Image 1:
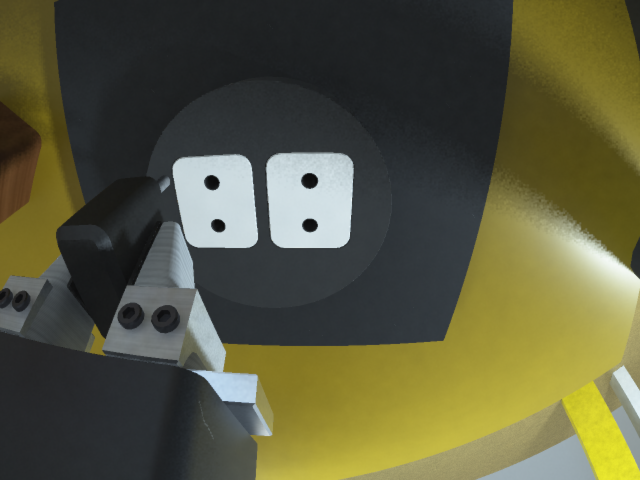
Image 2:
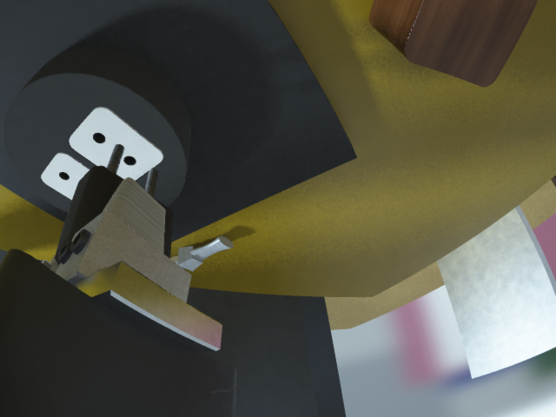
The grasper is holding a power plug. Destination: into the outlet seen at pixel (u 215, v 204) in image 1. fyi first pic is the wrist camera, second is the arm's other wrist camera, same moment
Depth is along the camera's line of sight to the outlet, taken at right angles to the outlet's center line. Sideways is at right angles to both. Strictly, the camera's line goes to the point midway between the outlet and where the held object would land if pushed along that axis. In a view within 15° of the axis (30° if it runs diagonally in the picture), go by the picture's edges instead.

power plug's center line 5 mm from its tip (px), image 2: (134, 168)
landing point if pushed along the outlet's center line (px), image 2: (142, 141)
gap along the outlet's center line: 11.2 mm
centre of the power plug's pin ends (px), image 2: (137, 159)
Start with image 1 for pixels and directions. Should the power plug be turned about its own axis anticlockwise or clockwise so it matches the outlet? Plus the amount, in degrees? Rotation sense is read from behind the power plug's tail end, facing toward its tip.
clockwise, 1°
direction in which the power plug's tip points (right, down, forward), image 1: [-0.01, -0.52, 0.86]
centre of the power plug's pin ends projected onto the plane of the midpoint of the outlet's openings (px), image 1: (180, 192)
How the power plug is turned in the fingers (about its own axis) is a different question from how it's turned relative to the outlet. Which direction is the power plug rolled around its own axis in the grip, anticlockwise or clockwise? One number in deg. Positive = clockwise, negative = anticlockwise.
-1
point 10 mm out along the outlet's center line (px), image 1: (207, 216)
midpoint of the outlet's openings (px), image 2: (114, 149)
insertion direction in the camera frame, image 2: [-0.12, -0.81, 0.58]
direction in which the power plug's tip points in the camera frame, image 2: [-0.12, -0.81, 0.58]
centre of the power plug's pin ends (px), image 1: (170, 204)
